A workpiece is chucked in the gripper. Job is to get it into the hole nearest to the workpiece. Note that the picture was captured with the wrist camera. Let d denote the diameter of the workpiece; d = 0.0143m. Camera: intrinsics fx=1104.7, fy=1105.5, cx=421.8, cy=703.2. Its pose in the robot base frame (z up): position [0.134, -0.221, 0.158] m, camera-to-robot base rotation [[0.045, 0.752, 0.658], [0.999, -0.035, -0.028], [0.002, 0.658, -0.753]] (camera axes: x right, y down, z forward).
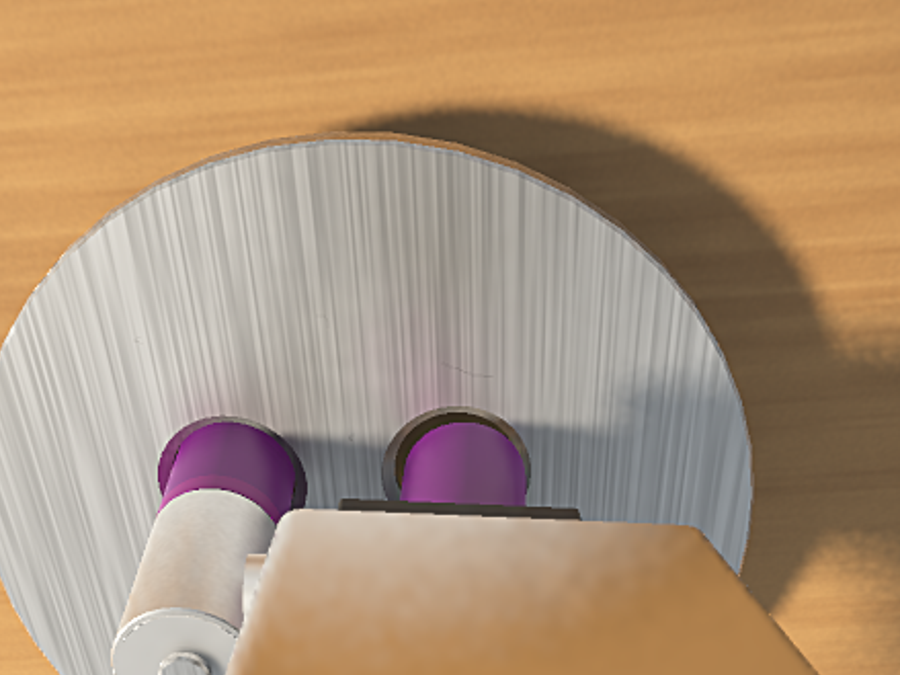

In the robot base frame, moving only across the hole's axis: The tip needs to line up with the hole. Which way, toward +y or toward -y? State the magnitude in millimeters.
1 mm -y
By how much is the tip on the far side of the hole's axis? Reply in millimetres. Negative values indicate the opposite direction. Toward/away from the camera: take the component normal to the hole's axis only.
0
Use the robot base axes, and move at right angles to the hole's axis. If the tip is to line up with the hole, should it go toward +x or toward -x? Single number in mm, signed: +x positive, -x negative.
0
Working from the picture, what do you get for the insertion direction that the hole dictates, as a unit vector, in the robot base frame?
[0.00, 0.00, -1.00]
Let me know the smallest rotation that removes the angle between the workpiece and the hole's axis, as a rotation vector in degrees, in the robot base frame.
[-4, 0, 0]
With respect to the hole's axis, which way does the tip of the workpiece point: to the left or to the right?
right
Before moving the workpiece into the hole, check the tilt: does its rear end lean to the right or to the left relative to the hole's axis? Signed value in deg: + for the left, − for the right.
+4
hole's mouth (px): (456, 475)
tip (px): (464, 476)
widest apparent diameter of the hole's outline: 124 px
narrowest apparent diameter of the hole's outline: 110 px
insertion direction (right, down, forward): [0.00, -0.66, 0.75]
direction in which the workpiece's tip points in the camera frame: [0.06, -0.66, 0.75]
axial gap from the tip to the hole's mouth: 1 mm
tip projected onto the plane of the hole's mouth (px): (464, 473)
